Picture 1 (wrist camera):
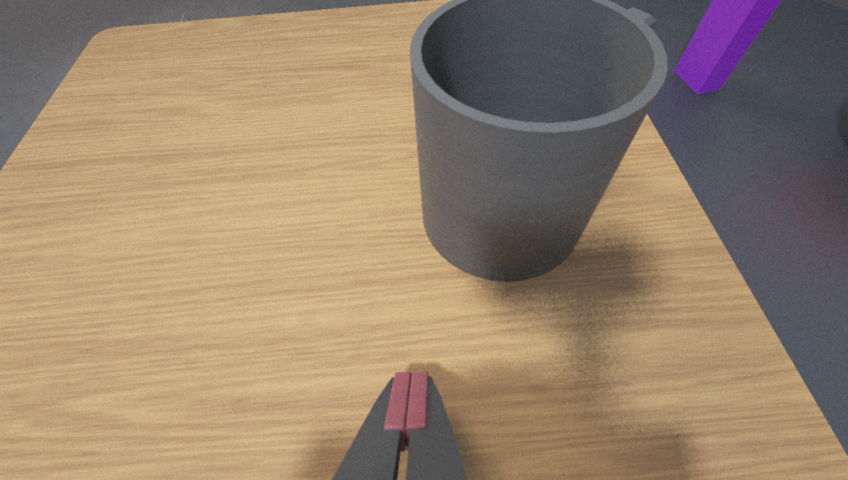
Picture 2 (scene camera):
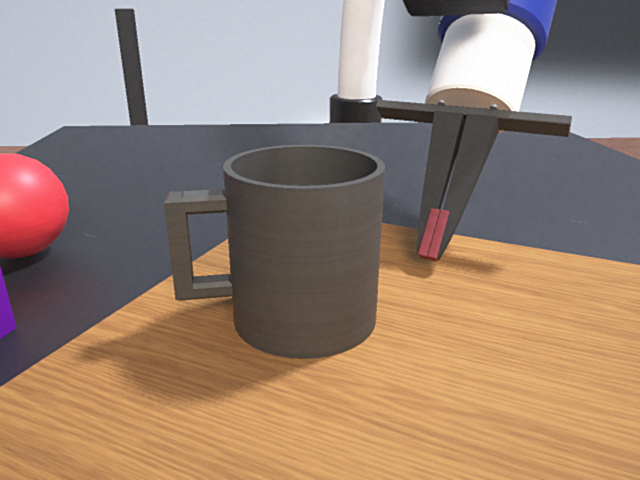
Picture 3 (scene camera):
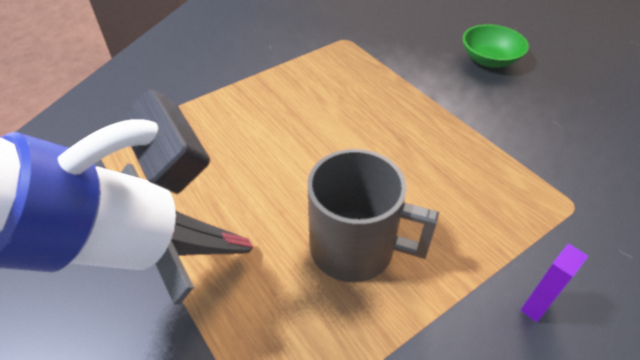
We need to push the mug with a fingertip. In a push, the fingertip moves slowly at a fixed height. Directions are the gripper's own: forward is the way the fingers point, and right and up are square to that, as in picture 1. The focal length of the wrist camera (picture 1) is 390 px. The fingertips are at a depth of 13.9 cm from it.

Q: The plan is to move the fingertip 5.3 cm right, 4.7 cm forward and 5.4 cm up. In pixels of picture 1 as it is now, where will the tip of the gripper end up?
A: [528, 213]

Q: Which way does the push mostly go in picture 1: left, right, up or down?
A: up

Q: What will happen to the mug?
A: It slides, and turns counterclockwise by about 20° (seen from above).
